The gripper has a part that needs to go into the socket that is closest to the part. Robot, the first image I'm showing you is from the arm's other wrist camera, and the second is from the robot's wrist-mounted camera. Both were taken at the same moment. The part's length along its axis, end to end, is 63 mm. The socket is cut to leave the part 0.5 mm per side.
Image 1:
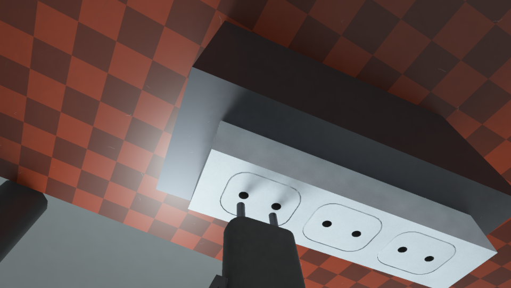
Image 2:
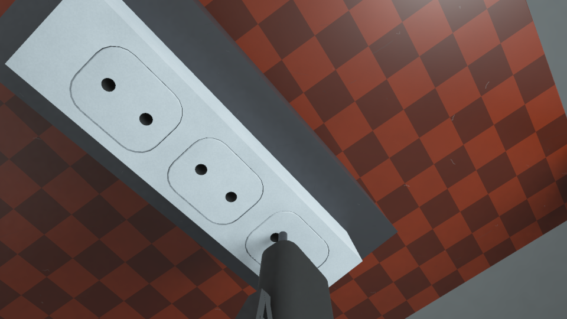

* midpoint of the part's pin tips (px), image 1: (256, 209)
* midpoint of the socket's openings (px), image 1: (260, 201)
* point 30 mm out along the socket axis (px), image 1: (257, 247)
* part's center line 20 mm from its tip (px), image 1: (259, 238)
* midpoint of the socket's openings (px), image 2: (288, 248)
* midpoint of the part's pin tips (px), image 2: (294, 247)
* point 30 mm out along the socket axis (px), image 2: (296, 290)
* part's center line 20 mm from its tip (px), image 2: (295, 274)
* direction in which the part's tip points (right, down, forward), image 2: [0.02, -0.33, 0.94]
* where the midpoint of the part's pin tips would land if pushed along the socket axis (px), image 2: (293, 244)
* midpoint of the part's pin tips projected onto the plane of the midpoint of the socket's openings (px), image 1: (257, 205)
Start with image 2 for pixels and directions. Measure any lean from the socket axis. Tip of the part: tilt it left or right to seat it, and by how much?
Left by 7.4°
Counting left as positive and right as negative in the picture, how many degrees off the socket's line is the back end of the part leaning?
7.4°
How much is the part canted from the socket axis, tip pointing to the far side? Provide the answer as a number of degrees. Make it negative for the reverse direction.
1.7
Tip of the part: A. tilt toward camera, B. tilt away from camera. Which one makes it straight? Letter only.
A
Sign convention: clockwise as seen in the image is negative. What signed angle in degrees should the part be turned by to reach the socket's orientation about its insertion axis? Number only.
3.5
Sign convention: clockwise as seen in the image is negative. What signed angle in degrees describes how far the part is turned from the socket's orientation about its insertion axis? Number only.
-3.5
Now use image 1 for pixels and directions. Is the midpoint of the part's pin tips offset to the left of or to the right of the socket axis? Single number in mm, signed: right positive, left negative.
-1
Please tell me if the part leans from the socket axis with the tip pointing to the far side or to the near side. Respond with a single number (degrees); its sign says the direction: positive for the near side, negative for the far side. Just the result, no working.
-3.5
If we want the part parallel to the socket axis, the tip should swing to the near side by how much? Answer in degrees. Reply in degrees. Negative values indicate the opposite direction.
3.5
